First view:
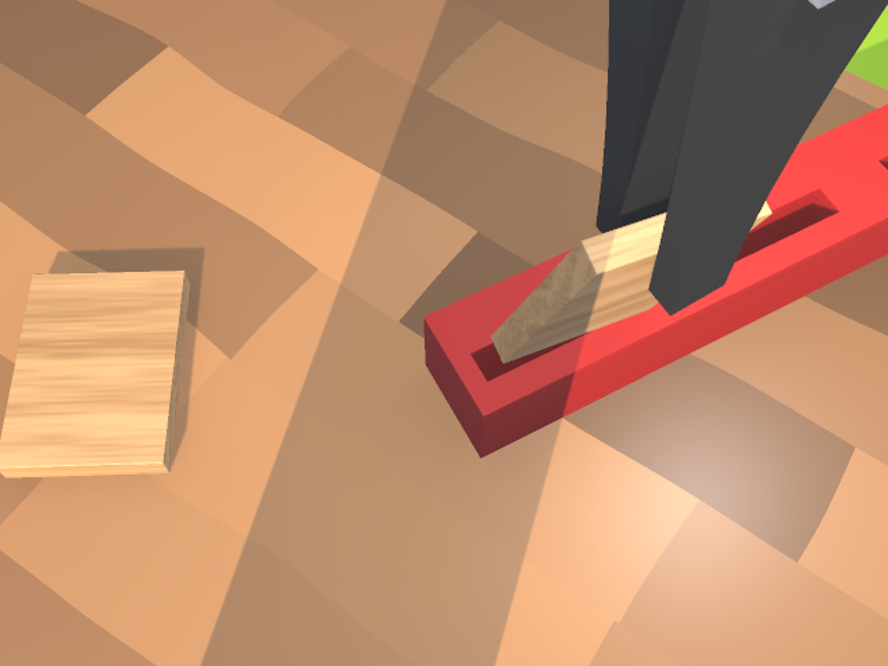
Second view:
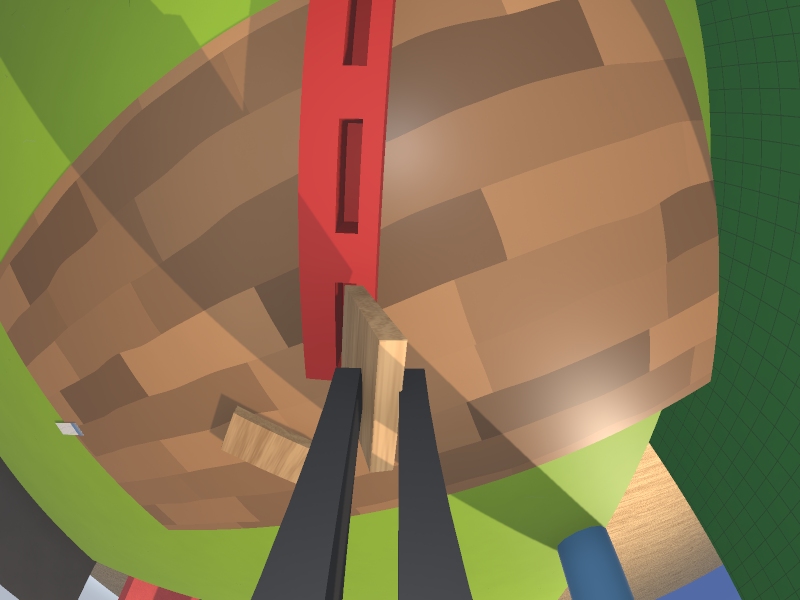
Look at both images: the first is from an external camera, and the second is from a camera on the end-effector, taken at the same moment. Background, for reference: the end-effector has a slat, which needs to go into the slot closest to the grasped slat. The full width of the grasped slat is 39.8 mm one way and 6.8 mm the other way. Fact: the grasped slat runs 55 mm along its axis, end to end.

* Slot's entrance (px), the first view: (555, 331)
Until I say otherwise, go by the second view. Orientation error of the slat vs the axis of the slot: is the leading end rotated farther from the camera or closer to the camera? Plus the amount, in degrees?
12 degrees farther
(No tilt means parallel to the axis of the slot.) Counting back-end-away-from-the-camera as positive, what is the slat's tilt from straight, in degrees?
-12 degrees
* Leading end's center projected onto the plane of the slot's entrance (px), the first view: (568, 337)
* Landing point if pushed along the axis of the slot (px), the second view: (353, 327)
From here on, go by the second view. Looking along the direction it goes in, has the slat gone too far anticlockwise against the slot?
No
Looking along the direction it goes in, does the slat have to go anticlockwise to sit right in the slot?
Yes
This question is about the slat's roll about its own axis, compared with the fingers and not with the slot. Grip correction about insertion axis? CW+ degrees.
-5°
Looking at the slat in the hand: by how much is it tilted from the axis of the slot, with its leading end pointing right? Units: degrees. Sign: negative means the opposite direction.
-14
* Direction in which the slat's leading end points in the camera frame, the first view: [-0.26, 0.31, 0.91]
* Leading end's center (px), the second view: (350, 335)
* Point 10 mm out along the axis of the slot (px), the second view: (342, 343)
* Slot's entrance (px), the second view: (345, 330)
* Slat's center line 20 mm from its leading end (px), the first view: (605, 292)
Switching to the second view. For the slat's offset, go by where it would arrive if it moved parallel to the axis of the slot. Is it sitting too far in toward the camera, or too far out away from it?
Too far in toward the camera
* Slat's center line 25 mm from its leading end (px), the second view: (363, 363)
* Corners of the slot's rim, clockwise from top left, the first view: (470, 353), (619, 282), (638, 308), (487, 381)
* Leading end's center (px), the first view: (571, 323)
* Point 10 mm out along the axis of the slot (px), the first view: (559, 309)
